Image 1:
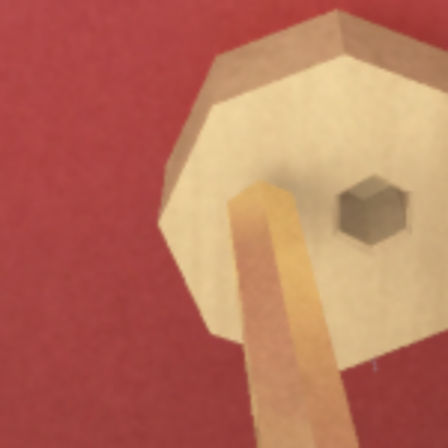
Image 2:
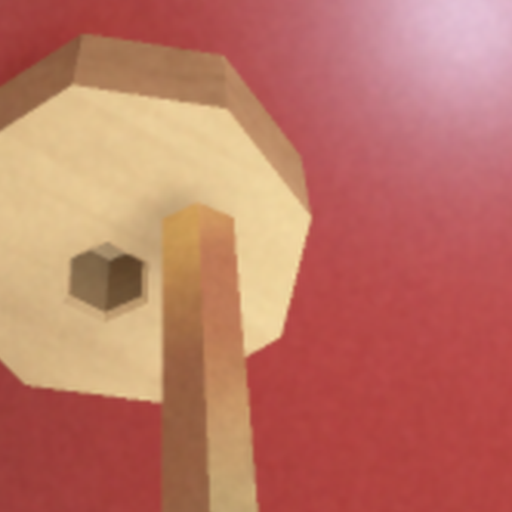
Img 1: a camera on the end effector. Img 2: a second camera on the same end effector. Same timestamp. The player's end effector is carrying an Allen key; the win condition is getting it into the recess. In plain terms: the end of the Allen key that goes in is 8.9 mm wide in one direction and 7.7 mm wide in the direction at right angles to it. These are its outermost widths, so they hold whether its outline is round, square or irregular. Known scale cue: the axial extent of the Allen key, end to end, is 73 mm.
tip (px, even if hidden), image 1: (260, 212)
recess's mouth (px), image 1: (373, 215)
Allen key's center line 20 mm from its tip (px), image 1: (280, 316)
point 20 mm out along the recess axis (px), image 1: (393, 330)
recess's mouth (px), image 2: (105, 281)
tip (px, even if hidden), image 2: (197, 230)
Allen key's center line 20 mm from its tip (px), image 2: (203, 380)
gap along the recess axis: 4.3 mm
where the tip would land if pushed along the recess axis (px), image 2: (197, 207)
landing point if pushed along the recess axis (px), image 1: (260, 191)
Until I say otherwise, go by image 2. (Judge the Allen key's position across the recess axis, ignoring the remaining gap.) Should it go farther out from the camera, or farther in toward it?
Farther out from the camera, 10.4 mm.
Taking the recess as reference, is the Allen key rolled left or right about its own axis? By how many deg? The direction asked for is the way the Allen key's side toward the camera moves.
left, 2.9°
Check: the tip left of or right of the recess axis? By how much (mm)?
right, 10.0 mm
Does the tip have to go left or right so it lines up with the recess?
left
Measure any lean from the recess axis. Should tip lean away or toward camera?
away
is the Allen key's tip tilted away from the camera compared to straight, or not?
no
